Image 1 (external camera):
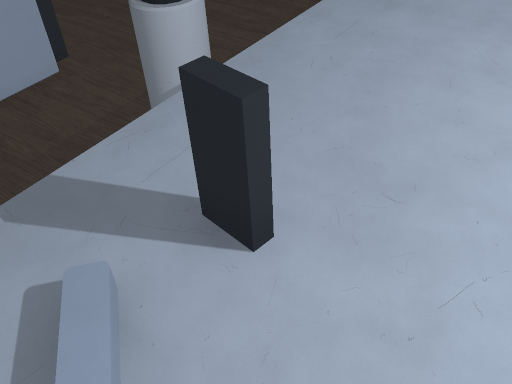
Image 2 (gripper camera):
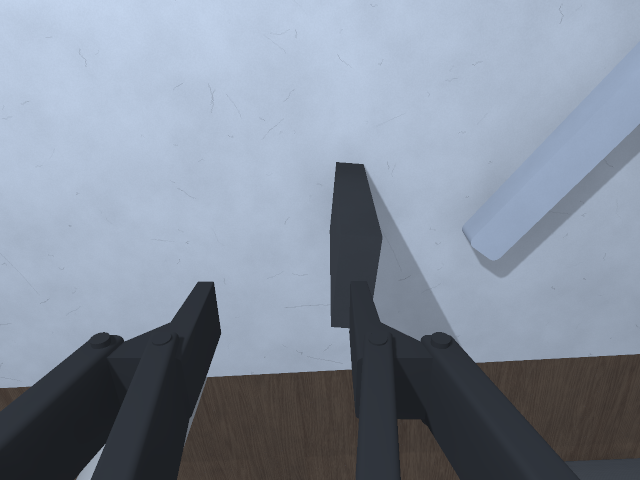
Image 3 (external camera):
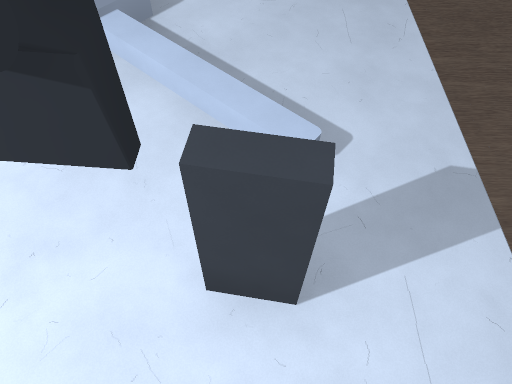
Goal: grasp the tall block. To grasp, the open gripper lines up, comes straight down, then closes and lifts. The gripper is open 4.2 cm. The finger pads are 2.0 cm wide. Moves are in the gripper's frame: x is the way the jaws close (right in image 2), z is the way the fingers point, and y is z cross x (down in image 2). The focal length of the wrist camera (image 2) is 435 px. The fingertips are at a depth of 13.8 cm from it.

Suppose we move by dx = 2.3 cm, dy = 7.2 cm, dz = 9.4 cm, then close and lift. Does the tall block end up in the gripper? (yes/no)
no

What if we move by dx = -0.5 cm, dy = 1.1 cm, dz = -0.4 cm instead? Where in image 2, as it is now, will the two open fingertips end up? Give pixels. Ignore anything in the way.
(202, 343) and (333, 343)

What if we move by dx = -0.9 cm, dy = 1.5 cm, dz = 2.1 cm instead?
(211, 309) and (322, 309)

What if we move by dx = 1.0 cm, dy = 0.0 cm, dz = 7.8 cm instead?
(275, 213) and (363, 212)

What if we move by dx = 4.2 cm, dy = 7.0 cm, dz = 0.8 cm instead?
(345, 439) and (449, 440)
